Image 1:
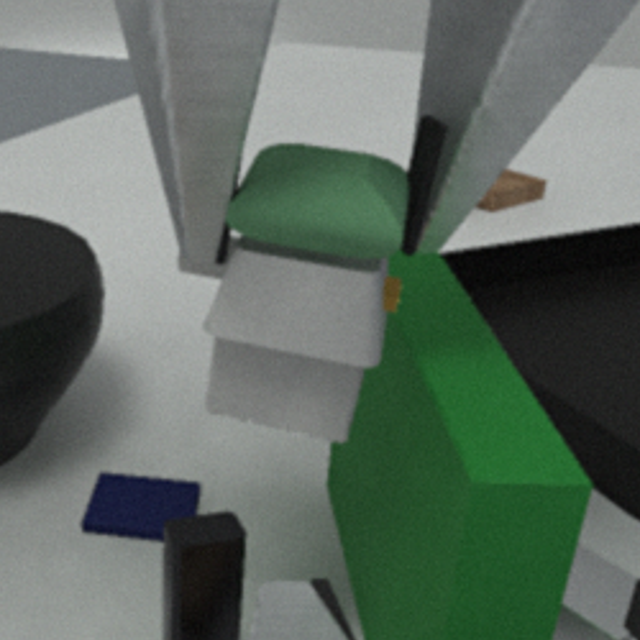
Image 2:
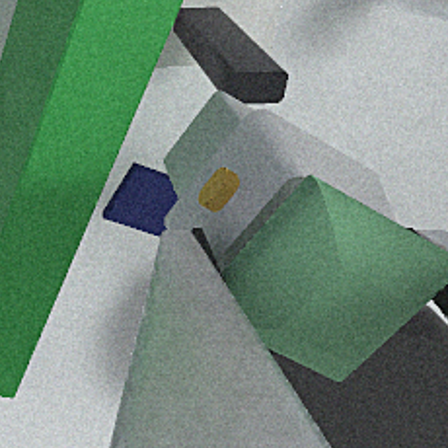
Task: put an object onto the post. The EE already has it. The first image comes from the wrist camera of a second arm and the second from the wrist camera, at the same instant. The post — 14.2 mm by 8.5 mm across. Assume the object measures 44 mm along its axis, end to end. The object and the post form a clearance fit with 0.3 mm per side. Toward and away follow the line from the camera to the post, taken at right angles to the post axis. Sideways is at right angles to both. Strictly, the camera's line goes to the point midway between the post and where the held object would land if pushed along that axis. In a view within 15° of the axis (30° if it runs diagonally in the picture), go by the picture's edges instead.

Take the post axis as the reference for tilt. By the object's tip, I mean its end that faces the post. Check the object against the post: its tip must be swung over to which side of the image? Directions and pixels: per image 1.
Right

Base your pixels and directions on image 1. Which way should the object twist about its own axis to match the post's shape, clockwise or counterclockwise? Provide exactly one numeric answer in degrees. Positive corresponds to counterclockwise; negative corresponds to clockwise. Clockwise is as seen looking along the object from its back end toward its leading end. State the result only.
30

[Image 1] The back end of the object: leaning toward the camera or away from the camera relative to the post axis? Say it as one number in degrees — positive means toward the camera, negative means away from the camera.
3

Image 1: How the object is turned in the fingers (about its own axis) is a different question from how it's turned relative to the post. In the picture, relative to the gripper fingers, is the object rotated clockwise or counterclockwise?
It's rotated clockwise.

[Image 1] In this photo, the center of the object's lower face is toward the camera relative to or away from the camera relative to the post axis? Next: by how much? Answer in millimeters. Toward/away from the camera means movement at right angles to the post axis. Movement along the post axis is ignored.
away, 6.5 mm

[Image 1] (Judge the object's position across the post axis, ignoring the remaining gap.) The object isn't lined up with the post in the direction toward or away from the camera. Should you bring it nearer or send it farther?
Nearer
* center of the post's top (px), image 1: (204, 528)
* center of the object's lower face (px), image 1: (281, 400)
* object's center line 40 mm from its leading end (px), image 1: (323, 185)
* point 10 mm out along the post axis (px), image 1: (206, 484)
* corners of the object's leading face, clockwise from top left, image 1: (224, 360), (356, 388), (346, 445), (202, 412)
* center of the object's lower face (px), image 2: (237, 153)
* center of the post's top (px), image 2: (256, 88)
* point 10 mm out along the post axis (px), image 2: (275, 108)
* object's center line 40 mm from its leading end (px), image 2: (331, 295)
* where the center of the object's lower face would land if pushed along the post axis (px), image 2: (198, 95)
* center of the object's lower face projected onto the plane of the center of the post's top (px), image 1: (272, 513)
